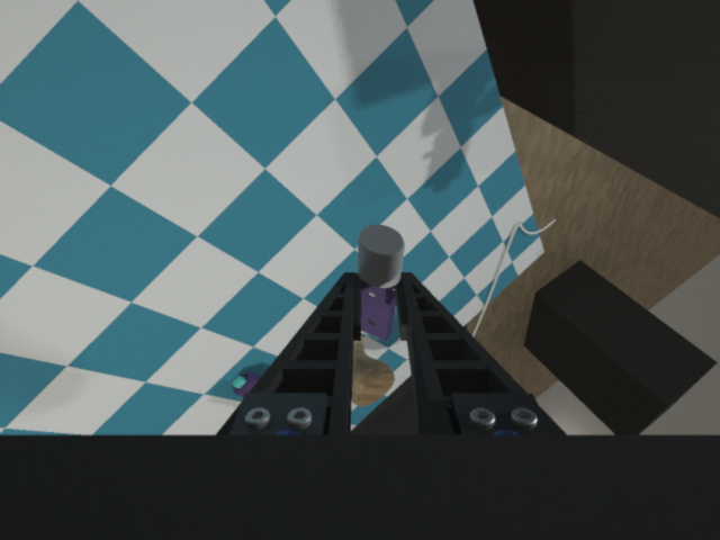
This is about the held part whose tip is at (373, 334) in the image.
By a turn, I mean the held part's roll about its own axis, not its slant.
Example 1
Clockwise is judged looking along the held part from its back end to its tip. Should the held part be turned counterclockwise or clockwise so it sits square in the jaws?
Counterclockwise

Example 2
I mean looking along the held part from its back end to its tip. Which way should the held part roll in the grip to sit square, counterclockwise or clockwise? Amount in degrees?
27.1° counterclockwise
